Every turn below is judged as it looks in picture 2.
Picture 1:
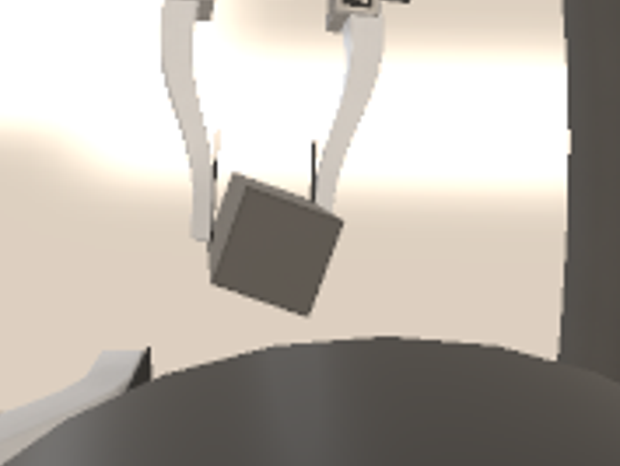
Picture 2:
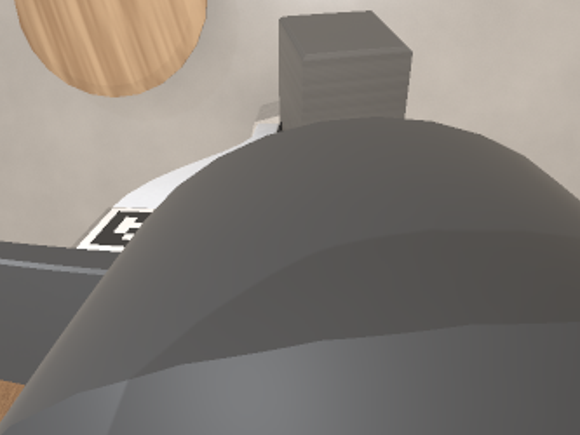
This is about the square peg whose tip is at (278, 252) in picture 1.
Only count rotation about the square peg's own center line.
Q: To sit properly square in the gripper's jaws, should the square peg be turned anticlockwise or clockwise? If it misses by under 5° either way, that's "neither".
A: Clockwise

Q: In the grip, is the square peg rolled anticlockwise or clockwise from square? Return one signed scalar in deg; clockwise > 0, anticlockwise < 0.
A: -15
